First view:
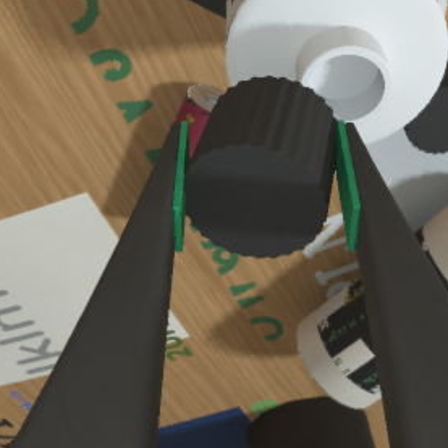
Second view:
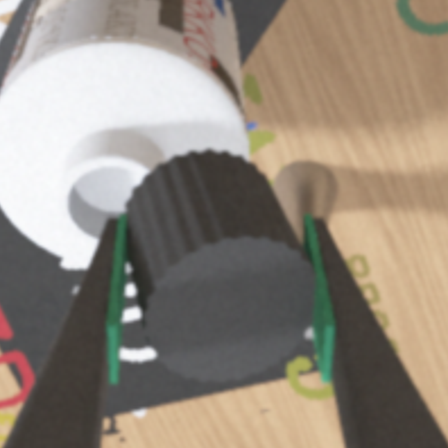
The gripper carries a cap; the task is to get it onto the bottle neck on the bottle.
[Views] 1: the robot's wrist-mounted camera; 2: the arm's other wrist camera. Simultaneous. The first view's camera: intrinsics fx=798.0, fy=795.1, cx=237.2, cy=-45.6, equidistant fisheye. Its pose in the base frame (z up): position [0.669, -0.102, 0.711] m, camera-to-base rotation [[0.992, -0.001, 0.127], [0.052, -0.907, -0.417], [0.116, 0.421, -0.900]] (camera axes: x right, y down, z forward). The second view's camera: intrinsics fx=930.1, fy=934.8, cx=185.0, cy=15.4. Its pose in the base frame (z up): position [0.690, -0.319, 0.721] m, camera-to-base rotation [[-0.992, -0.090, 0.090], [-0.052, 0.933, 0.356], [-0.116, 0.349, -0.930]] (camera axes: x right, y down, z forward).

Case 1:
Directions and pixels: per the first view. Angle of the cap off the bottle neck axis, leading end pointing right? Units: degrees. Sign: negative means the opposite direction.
11.3
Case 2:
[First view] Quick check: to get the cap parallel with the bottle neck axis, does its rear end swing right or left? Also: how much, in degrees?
Right, 11.3 deg
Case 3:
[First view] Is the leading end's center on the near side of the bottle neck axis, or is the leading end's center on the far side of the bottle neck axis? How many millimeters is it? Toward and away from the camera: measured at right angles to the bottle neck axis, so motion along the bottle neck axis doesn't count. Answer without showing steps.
Far side, 2.1 mm
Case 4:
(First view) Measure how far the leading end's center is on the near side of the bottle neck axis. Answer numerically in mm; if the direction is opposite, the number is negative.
-2.1
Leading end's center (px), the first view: (274, 132)
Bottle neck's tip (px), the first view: (346, 89)
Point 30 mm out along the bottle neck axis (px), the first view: (362, 159)
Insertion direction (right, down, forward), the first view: [0.00, -0.36, 0.93]
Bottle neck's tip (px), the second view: (112, 204)
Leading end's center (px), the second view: (199, 216)
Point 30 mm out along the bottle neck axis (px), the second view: (100, 304)
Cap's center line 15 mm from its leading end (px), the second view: (216, 265)
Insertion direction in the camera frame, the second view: [0.00, -0.41, 0.91]
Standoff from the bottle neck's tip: 11.1 mm
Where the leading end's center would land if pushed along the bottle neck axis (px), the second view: (198, 184)
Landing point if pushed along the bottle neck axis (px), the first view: (272, 107)
